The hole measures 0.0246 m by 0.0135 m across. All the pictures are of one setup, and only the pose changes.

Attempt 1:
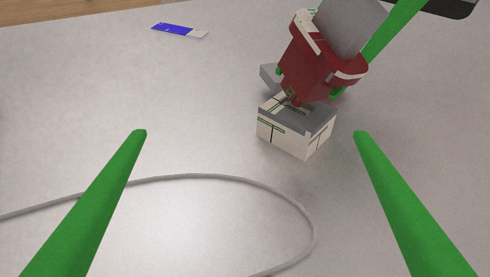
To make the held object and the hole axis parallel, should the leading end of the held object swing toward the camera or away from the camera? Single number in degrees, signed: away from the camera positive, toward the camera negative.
-10
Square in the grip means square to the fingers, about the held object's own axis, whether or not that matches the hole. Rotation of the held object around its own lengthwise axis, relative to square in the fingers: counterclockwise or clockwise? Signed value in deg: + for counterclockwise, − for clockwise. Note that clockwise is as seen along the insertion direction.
-21
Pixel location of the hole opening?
(296, 104)

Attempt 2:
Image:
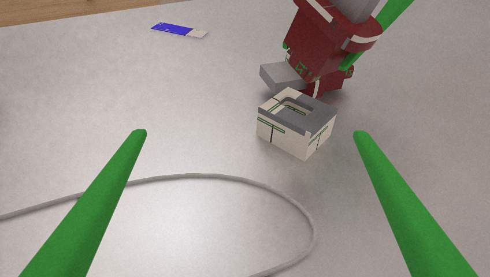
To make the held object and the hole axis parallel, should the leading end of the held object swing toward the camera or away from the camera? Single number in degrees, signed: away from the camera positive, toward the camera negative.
-9
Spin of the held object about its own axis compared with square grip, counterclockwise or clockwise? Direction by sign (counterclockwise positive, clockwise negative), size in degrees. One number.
-14
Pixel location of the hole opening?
(296, 104)

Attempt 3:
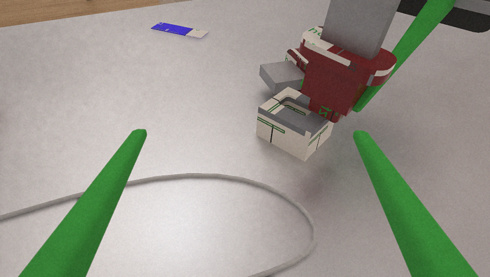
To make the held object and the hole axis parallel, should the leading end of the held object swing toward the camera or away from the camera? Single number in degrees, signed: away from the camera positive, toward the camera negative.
-2
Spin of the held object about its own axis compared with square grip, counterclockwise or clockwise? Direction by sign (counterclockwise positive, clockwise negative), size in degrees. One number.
0
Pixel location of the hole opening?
(296, 104)

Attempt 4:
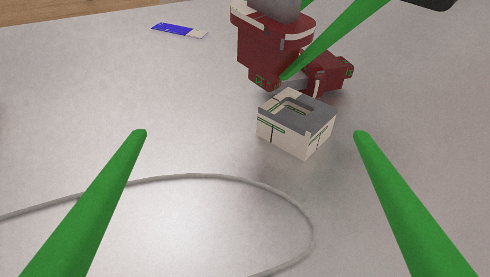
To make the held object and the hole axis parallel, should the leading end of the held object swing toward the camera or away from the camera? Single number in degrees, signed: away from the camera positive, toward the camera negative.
-4
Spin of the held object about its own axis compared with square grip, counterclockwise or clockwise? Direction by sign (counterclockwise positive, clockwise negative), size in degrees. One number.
0
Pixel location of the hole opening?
(296, 104)

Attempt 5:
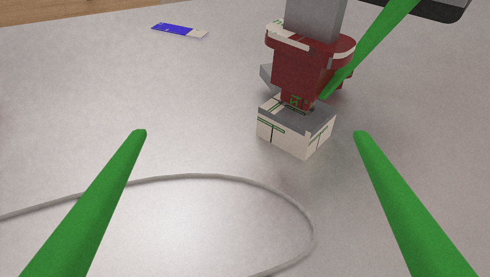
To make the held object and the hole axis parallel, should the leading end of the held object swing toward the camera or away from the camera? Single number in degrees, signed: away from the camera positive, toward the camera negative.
0
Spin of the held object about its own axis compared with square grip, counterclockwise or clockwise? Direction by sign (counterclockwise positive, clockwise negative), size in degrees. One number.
0
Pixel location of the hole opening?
(296, 104)

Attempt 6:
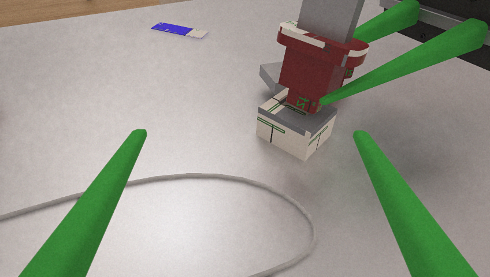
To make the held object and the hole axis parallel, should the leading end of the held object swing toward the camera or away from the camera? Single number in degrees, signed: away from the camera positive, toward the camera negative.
8
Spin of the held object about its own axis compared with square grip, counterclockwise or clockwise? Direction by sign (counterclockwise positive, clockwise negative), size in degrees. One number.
26
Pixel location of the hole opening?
(296, 104)

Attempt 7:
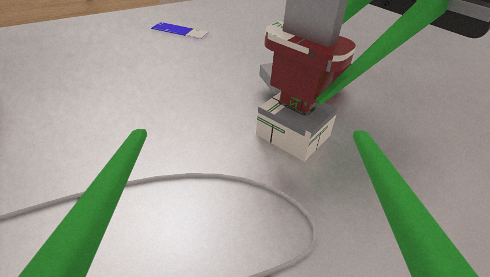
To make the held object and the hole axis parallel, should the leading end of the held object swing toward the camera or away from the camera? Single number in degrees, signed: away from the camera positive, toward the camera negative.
0
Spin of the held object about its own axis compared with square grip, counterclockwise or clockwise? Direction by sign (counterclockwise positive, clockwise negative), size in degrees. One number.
10
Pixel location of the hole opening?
(296, 104)
